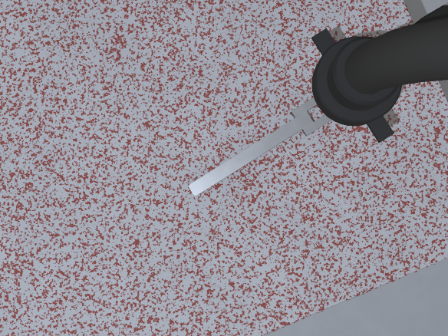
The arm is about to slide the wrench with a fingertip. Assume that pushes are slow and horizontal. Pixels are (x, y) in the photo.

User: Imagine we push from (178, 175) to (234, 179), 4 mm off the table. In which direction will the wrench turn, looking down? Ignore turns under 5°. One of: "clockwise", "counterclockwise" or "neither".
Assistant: counterclockwise

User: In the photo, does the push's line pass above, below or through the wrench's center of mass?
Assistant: Below it
